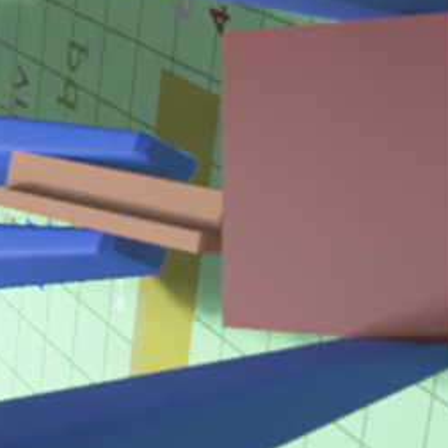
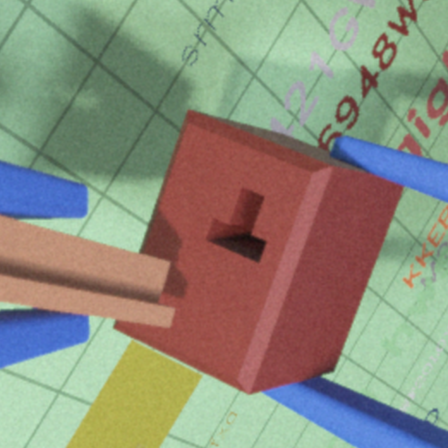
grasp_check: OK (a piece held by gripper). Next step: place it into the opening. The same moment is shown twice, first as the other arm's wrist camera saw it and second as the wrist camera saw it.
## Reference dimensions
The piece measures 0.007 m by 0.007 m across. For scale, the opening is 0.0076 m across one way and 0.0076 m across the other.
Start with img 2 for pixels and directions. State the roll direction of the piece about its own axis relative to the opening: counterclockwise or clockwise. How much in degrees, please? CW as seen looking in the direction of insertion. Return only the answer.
7 deg counterclockwise
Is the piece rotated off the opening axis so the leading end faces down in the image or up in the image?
Down
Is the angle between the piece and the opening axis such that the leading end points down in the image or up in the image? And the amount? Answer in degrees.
7 deg down
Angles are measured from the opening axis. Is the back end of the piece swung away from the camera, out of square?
No
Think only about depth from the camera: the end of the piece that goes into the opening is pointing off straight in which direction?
Away from the camera
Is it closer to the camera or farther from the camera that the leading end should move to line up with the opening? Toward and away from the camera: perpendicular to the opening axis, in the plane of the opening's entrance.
Closer
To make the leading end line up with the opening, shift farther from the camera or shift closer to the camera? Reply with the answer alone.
Closer
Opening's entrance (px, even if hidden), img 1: (271, 135)
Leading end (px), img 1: (231, 225)
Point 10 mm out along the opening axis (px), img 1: (204, 136)
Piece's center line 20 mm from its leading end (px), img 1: (114, 199)
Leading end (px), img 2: (153, 289)
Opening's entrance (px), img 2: (242, 221)
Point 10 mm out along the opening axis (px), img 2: (203, 219)
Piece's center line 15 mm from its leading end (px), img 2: (83, 274)
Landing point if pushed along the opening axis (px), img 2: (193, 287)
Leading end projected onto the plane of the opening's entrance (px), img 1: (294, 226)
